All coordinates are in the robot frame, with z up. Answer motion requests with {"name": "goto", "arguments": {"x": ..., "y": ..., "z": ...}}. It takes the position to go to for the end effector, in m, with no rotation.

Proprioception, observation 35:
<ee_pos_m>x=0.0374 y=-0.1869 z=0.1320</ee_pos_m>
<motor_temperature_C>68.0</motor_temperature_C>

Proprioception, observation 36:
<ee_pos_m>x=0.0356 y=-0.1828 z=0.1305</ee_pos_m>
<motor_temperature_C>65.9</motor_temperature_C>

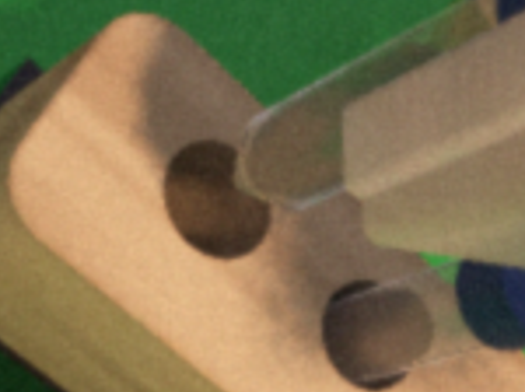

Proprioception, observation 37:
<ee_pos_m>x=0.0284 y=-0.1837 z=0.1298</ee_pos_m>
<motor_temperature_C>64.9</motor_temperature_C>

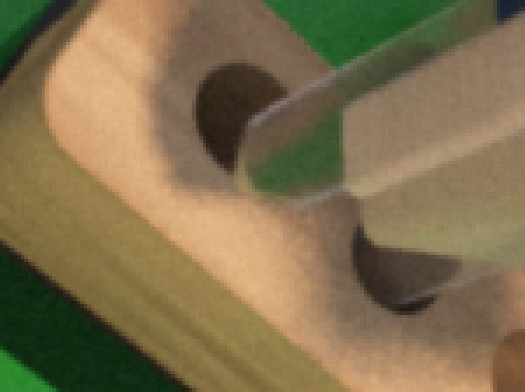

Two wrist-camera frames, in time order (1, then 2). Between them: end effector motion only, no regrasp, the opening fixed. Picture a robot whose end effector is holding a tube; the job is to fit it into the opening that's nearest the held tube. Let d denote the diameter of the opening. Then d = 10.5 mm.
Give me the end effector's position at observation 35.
x=0.0374 y=-0.1869 z=0.1320
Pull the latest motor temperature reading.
64.9 C
